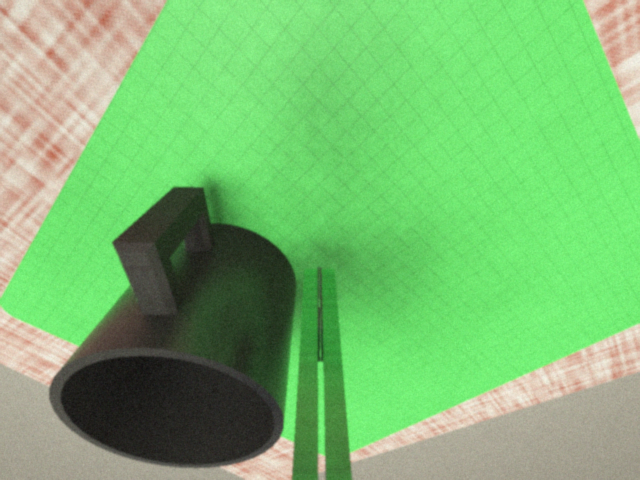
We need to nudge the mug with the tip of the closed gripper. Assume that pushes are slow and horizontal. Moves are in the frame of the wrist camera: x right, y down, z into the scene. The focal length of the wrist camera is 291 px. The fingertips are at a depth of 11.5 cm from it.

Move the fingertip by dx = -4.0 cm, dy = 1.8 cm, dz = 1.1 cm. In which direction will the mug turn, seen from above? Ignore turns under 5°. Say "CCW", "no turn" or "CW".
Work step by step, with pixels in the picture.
The push goes from [319, 283] to [228, 321].
In the picture, it goes mostly left.
The center of mass is at [208, 317]. Projected to the push's height, it's at [200, 336].
The push's line passes through the center of mass.
Pushing left, through the center of mass, slides it with almost no turn.
Answer: no turn
